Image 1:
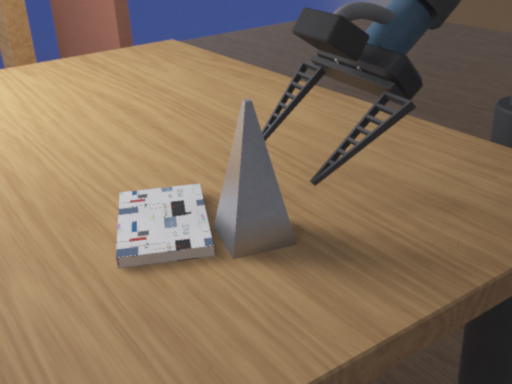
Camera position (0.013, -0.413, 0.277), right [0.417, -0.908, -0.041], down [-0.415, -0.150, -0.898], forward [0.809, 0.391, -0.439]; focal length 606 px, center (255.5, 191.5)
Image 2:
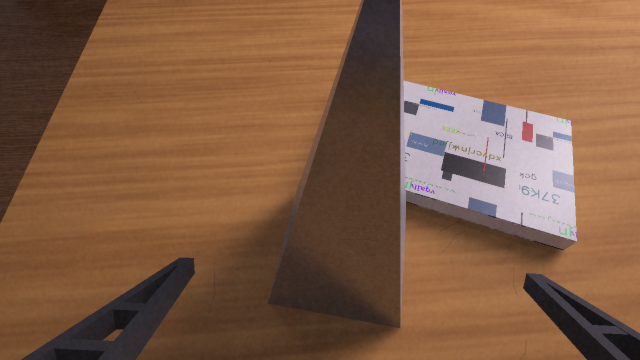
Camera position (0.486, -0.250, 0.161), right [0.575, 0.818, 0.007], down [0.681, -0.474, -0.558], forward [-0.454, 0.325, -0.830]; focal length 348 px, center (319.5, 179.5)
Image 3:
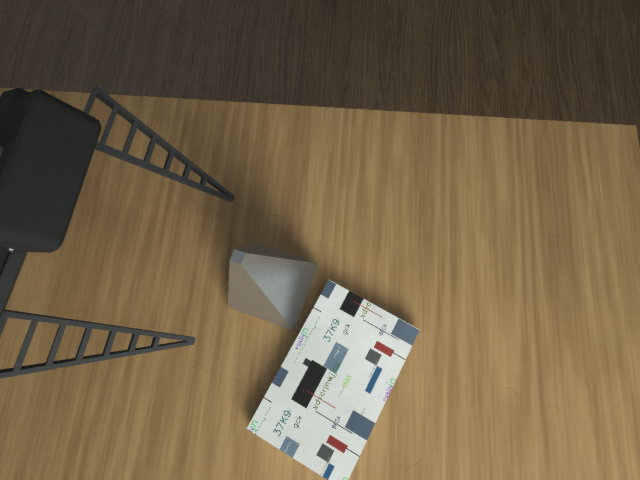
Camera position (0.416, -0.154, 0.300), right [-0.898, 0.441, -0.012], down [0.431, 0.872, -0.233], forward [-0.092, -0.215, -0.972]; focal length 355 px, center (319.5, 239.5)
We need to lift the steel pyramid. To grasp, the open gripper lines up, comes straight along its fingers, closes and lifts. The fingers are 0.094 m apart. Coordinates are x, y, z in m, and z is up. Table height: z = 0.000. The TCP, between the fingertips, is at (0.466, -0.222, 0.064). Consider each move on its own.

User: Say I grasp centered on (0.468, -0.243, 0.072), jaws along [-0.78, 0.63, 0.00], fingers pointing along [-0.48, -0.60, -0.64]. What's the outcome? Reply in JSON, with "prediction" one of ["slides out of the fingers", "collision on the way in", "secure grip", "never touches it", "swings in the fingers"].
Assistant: {"prediction": "collision on the way in"}

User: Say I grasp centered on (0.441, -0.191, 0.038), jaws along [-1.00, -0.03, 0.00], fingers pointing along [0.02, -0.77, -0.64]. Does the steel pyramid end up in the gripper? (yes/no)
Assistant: no

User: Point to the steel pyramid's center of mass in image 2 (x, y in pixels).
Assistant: (347, 219)

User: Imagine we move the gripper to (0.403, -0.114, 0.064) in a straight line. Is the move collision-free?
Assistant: No
